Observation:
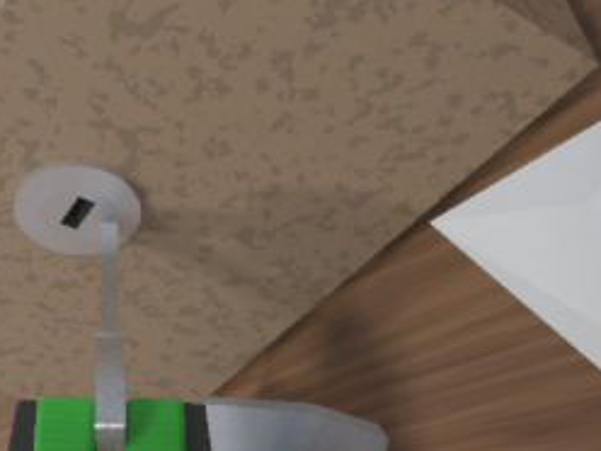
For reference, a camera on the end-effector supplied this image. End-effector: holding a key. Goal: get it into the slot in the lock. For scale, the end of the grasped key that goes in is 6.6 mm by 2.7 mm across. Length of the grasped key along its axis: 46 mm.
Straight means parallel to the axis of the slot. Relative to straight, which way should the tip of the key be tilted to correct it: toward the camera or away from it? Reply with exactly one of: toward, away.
toward
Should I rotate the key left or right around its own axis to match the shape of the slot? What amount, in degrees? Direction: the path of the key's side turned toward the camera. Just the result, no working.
28 deg right
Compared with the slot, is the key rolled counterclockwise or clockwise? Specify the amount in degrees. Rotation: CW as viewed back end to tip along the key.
28 deg counterclockwise
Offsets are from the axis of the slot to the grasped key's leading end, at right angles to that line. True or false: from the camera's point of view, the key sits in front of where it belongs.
False
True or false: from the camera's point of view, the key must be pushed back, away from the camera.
False
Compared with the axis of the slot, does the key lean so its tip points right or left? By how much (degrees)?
1 deg left
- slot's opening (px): (77, 213)
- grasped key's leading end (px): (108, 225)
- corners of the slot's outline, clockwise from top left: (78, 195), (96, 202), (76, 229), (59, 223)
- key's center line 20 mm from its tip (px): (109, 320)
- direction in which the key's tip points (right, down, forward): [-0.02, -0.78, 0.62]
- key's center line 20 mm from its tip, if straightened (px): (106, 322)
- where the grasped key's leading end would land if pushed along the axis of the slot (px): (108, 225)
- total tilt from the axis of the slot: 2 deg
